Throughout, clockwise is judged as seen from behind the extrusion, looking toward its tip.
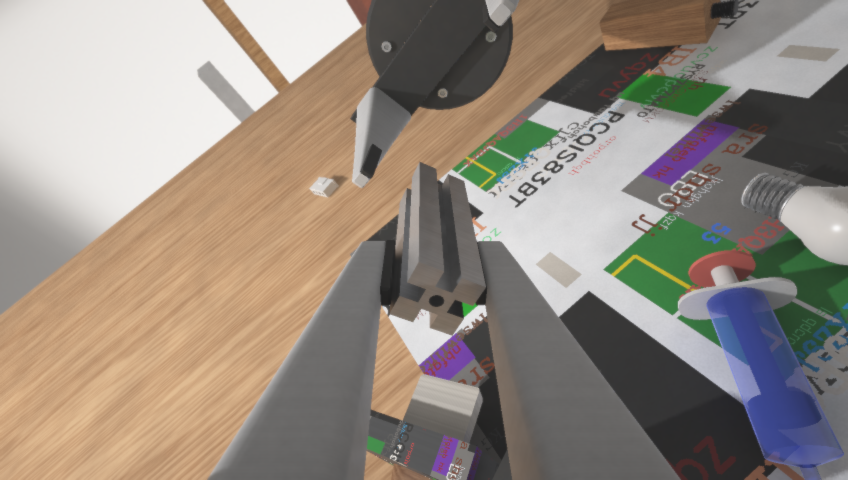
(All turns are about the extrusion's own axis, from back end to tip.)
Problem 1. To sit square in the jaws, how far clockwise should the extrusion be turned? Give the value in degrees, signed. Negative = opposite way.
-25
